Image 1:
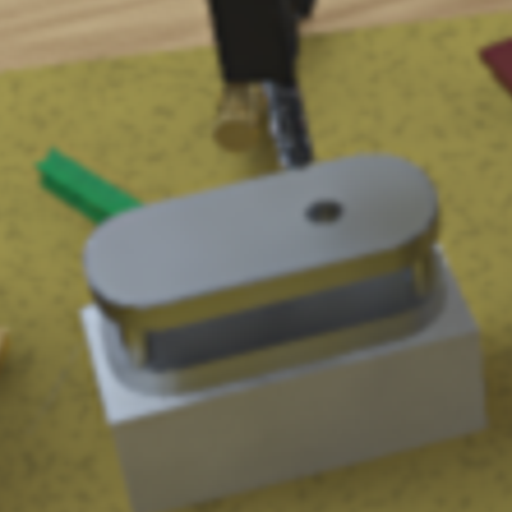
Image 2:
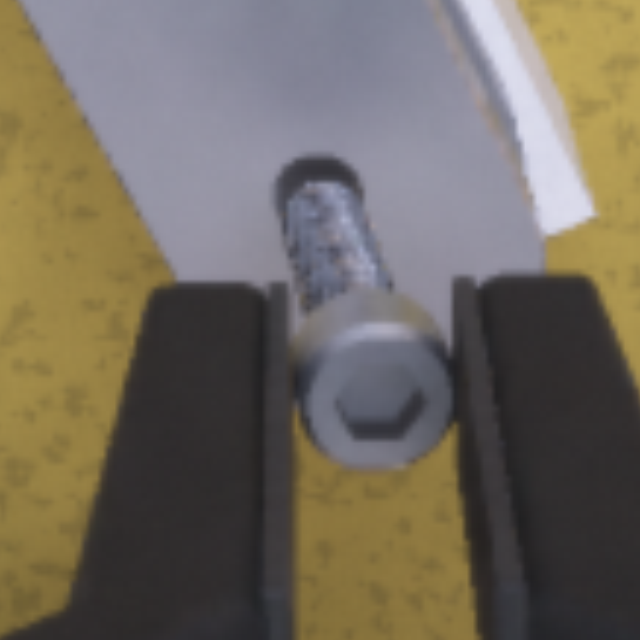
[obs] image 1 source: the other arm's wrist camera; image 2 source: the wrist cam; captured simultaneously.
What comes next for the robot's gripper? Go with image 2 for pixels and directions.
Swing the held part's back end 6° left and 5° away from the camera, pivoting on its tip. Shift the held part 3.3 mm away from the camera. Then push it straight in.
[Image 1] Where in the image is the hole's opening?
(324, 212)
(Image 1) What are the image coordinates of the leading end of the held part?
(298, 162)
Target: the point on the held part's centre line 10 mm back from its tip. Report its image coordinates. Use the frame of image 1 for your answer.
(287, 110)
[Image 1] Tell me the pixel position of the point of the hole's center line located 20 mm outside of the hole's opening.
(311, 116)
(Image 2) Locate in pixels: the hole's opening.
(317, 195)
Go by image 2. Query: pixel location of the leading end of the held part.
(323, 220)
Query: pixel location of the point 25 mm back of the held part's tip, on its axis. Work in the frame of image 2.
(374, 383)
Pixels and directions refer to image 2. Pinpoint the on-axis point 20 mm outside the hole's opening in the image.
(321, 335)
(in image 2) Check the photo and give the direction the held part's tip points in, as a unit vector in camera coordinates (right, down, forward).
[-0.08, -0.28, 0.96]
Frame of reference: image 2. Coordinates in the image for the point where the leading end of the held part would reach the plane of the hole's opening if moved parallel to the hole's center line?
(321, 155)
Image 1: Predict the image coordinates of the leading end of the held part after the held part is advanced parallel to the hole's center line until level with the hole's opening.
(305, 210)
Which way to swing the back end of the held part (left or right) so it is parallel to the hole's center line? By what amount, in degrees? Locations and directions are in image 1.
right, 4°
